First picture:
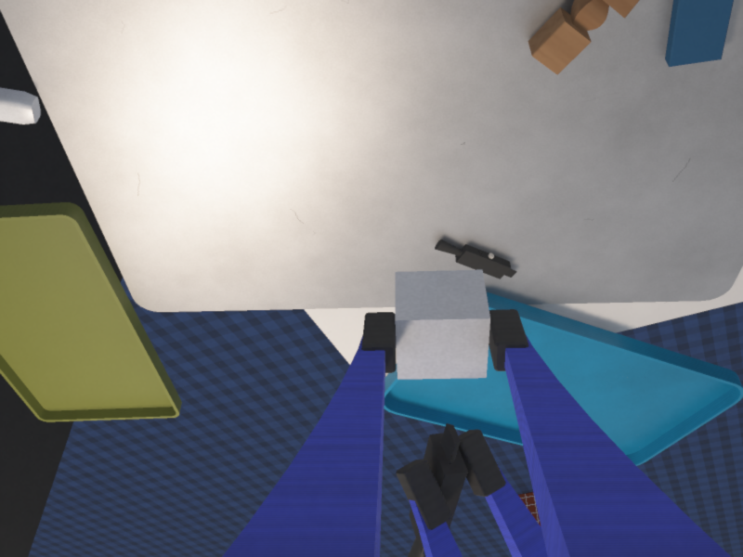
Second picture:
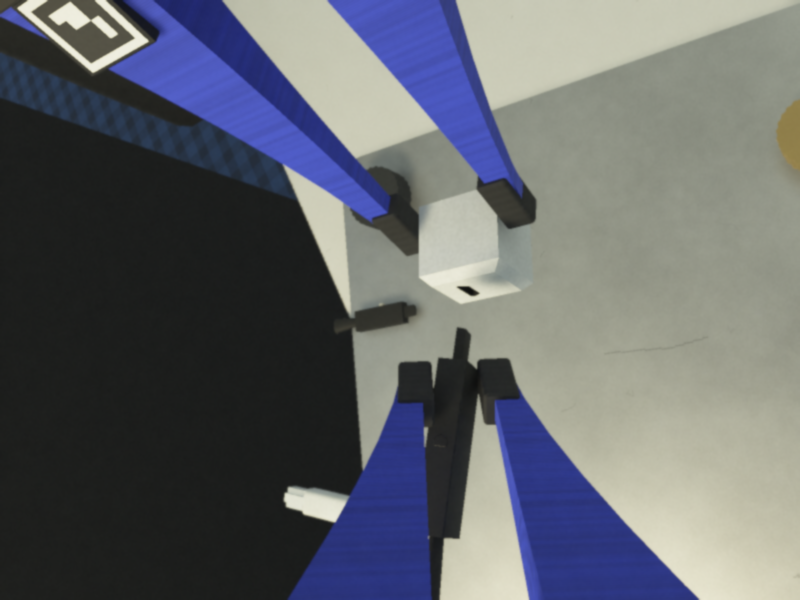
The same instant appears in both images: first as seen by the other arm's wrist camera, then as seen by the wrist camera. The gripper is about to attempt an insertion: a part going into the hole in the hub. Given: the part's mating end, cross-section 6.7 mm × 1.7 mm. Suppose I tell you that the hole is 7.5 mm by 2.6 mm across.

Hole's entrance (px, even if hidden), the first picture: (430, 358)
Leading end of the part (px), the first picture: (453, 433)
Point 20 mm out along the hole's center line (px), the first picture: (430, 414)
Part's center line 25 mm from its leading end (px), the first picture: (435, 496)
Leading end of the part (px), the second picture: (464, 331)
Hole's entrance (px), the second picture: (469, 290)
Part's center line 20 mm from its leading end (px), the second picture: (451, 427)
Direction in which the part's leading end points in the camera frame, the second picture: [0.15, -0.95, 0.26]
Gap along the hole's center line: 13.8 mm
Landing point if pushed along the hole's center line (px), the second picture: (463, 269)
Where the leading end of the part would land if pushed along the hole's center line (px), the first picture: (455, 392)
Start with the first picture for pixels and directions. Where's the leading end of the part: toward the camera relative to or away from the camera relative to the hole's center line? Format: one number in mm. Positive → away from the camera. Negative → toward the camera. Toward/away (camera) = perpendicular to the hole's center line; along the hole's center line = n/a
-11.0
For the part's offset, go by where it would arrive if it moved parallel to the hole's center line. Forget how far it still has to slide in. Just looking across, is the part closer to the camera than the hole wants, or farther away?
closer
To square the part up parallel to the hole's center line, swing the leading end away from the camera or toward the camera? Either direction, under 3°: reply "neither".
neither
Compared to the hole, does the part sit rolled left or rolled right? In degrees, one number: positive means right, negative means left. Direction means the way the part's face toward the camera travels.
15
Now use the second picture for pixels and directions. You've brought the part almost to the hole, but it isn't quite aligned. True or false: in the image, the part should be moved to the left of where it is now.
False
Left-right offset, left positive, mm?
1.1 mm
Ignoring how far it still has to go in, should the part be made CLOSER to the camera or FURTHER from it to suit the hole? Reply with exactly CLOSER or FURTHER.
FURTHER
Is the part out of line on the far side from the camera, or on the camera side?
On the camera side, 12.4 mm.
